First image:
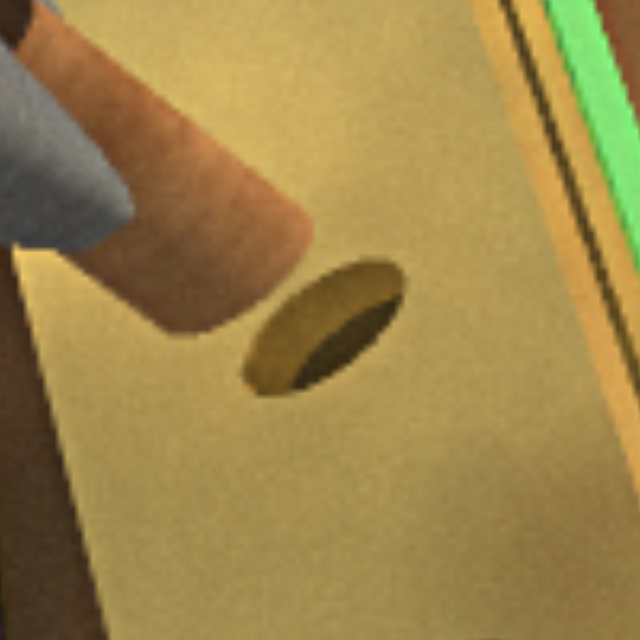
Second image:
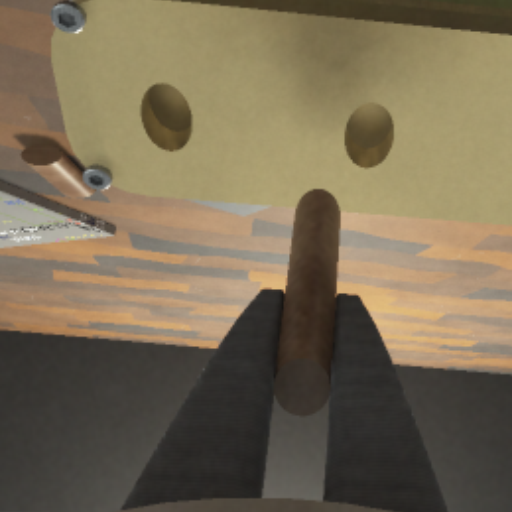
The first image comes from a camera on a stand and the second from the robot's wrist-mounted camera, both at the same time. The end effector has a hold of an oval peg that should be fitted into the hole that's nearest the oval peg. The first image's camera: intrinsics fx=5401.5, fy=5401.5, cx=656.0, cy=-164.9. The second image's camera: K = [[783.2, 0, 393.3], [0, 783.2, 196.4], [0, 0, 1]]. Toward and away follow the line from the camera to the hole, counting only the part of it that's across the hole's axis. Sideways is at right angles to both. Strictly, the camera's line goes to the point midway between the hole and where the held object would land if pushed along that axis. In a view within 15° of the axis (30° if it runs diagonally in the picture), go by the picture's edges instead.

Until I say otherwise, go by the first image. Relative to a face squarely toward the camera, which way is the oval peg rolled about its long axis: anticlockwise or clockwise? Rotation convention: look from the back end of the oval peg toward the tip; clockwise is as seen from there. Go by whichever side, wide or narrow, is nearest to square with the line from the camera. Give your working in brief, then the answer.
Across its tip, its midline runs from [159, 322] to [311, 221]
Square to the camera, that would run from [176, 348] to [293, 195]
So it's rolled about 27° clockwise
Final answer: Clockwise

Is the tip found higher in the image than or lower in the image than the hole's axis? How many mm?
0.8 mm lower

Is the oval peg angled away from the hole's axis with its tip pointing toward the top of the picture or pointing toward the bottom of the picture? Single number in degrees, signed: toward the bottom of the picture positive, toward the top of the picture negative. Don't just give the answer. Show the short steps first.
Tip at [235, 271]
10 mm back along its center line: [168, 221]
If it were straight, that would be at [168, 221]
The difference has a component of 0.0 px toward the bottom of the picture
At about 11.73 px/mm, that's 0.0 / 11.73 = 0.0 mm
Its back end leans asin(0.0 / 10) = 0° that way
Final answer: 0

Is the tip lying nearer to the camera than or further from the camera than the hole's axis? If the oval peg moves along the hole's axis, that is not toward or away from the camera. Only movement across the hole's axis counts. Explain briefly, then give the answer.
The first image: tip at [235, 271], hole at [323, 327]
The second image: tip at [317, 219], hole at [369, 136]
Let g be the gap along the axis, d the offset away from the first image's camera, and s the offset downward in the first image
s ≈ 0.8 mm
In the first image it looks 9.0 mm out along the axis: 0.71 g + 0.71 d = 9.0
In the second image it looks 17.2 mm out along the axis: 0.62 g - 0.3 d - 0.72 s = 17.2
Solving: g = 23.5 mm, d = -10.8 mm
Final answer: Nearer
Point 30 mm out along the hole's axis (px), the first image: [130, 181]
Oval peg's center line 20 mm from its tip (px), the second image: [310, 294]
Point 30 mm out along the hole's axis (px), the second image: [366, 231]
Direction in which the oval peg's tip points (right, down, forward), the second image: [-0.01, -0.68, 0.73]
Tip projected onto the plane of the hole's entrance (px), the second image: [324, 147]
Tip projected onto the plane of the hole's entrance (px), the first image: [384, 385]
